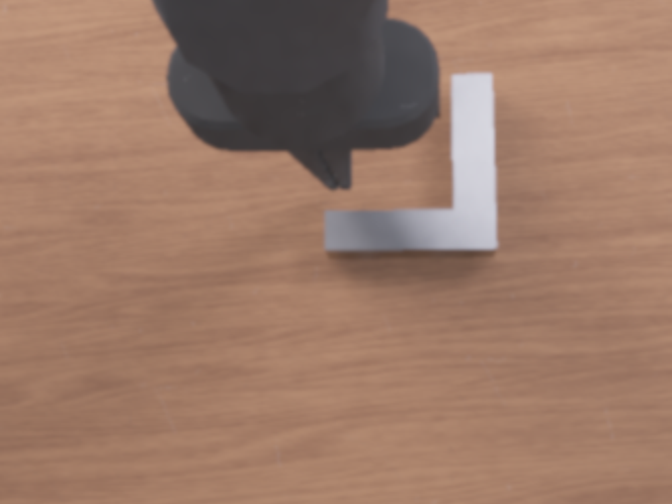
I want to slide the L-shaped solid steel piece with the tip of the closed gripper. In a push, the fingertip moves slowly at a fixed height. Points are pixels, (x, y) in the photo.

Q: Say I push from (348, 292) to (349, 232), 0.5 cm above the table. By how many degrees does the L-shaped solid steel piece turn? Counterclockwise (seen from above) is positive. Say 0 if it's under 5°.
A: -14
